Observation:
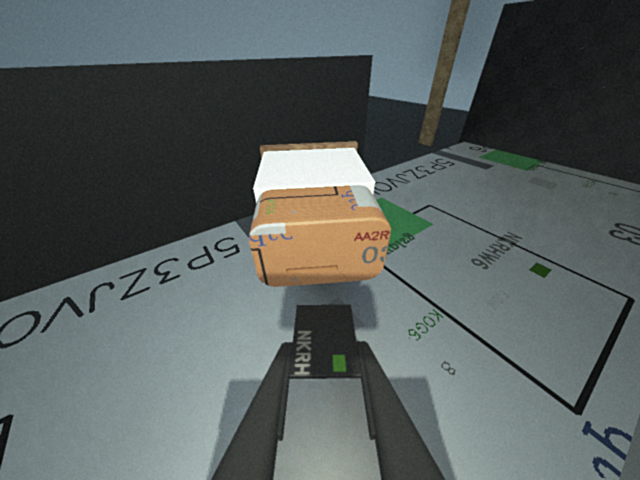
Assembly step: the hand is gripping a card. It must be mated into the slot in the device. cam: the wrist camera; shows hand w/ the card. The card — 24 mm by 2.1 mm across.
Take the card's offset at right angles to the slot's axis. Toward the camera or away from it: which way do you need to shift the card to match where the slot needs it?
Toward
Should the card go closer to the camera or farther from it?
Closer
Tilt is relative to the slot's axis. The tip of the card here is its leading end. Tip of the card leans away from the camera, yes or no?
Yes
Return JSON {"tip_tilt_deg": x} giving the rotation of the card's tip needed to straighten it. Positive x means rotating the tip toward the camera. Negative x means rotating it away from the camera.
{"tip_tilt_deg": 9}
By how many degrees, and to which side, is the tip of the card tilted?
4° to the right
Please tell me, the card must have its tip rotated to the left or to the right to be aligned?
To the left.
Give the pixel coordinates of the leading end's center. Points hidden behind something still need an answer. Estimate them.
x=323, y=306
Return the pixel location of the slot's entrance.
x=311, y=269
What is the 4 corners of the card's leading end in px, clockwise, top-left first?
x=296, y=304, x=350, y=303, x=350, y=307, x=297, y=308
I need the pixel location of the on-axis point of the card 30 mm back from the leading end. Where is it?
x=325, y=371
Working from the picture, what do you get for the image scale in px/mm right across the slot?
2.0
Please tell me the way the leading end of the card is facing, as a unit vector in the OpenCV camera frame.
[0.00, -0.50, 0.87]
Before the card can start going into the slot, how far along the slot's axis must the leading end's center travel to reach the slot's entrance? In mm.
19.0 mm
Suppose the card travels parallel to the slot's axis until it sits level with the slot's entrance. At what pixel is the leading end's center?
x=320, y=274
